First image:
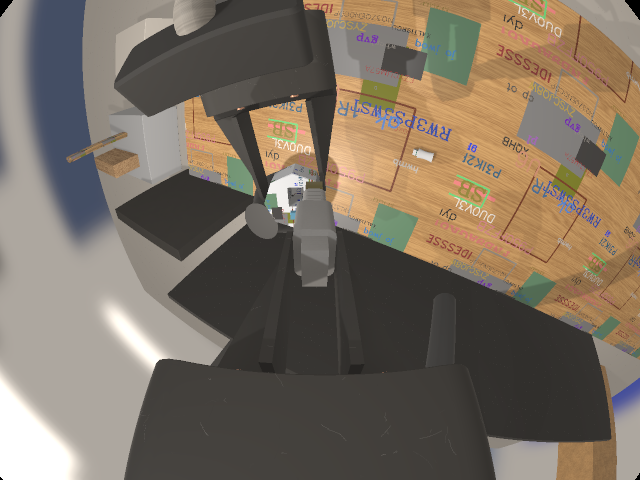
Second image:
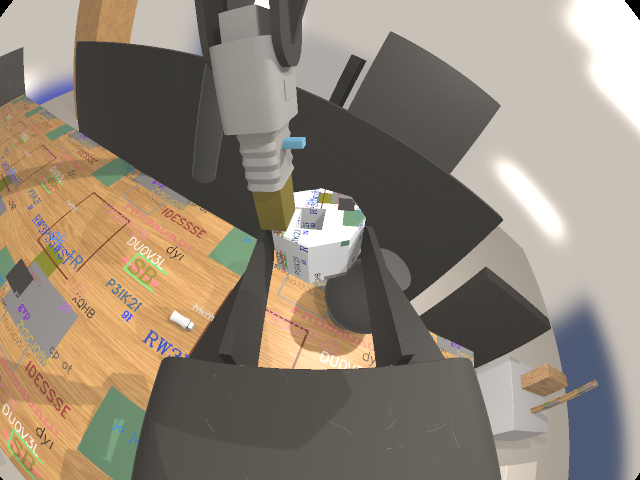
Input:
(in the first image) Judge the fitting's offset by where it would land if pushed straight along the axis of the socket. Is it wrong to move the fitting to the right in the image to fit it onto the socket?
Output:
Yes

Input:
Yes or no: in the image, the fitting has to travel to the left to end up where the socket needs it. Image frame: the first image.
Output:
Yes

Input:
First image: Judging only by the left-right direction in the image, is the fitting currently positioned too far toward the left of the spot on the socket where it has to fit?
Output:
No

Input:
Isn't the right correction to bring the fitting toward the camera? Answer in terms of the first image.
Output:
No

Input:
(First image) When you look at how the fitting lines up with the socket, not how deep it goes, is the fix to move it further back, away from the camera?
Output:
Yes

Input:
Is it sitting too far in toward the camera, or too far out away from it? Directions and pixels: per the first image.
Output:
Too far in toward the camera
